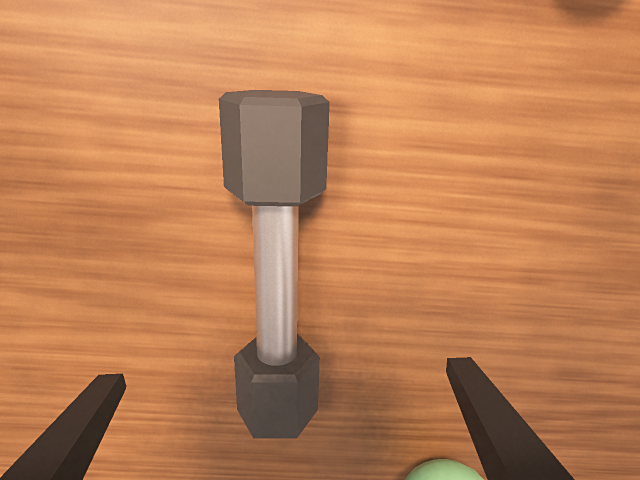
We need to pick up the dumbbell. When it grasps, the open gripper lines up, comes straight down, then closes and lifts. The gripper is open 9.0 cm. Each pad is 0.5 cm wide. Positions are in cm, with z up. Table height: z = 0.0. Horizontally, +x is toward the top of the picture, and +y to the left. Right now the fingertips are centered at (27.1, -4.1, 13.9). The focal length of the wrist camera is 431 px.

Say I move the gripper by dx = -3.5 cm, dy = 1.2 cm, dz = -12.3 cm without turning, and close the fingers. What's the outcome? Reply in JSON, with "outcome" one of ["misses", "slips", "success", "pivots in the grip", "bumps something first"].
{"outcome": "success"}

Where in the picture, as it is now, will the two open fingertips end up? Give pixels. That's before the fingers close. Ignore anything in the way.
(198, 278) and (355, 271)

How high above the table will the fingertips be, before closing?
1.6 cm

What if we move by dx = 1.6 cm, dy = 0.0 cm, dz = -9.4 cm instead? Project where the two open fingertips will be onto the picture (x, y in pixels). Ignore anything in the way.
(197, 211) and (391, 202)

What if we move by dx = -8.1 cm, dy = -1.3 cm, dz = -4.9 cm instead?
(227, 444) and (422, 434)

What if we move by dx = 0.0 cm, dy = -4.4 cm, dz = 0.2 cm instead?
(283, 381) and (606, 366)

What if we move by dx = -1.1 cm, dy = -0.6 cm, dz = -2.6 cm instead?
(176, 353) and (437, 341)

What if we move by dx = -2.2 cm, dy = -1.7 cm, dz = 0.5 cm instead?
(190, 451) and (501, 436)
